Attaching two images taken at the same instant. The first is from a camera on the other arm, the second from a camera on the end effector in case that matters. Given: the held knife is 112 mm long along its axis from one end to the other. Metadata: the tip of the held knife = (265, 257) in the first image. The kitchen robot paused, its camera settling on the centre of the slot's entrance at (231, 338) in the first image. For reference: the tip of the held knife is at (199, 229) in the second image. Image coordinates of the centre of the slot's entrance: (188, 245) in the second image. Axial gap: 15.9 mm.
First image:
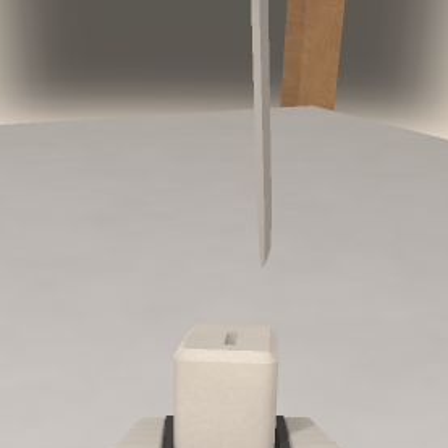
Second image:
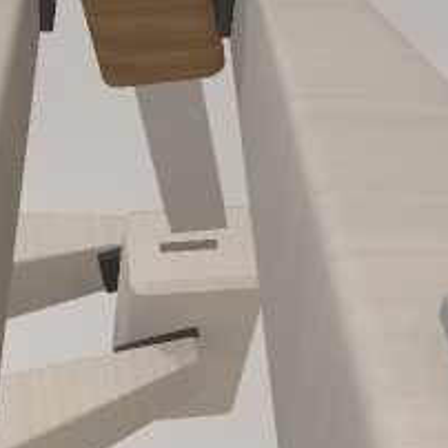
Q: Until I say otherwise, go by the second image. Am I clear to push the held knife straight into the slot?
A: Not yet. Swing the held knife's tail end 13° right, pivoting on its tip. Roll it 6° counterclockwise, as seen from its tail end. Shift the held knife 1.5 mm left and 6.1 mm farther from the camera. Then push it straight in.
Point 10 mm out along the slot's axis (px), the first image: (232, 287)
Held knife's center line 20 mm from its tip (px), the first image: (263, 146)
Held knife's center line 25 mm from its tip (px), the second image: (181, 149)
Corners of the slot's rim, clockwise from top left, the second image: (159, 242), (216, 239), (218, 248), (160, 252)
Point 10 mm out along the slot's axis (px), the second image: (193, 219)
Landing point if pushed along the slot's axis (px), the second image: (191, 272)
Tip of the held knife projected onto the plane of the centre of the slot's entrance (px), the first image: (262, 339)
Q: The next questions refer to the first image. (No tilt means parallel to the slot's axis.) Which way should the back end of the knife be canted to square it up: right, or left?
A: It should be canted right.
